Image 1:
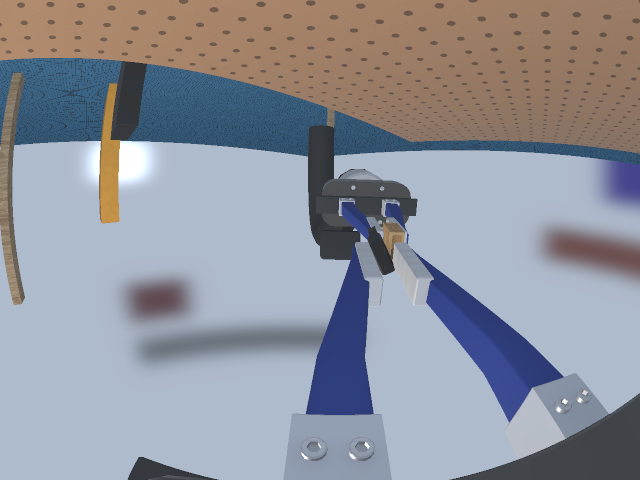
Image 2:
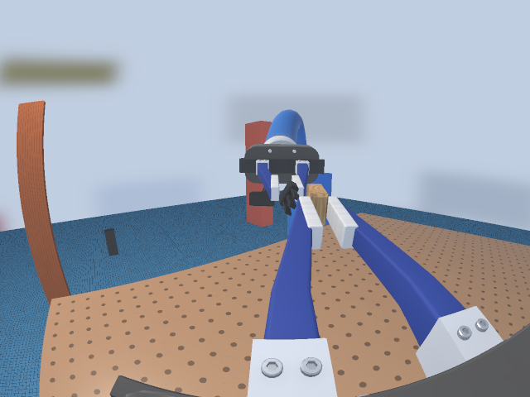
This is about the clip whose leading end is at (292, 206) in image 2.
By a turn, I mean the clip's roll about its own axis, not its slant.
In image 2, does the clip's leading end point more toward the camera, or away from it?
Toward
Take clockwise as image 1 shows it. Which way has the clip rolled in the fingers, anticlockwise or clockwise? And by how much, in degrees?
Anticlockwise, 28°
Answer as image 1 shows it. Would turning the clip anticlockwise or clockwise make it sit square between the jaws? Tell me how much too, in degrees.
Clockwise, 28°
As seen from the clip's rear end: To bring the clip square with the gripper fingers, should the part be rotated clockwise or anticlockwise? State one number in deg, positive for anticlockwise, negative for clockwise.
-28
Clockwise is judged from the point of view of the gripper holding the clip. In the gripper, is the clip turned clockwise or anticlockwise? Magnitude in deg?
Anticlockwise, 28°
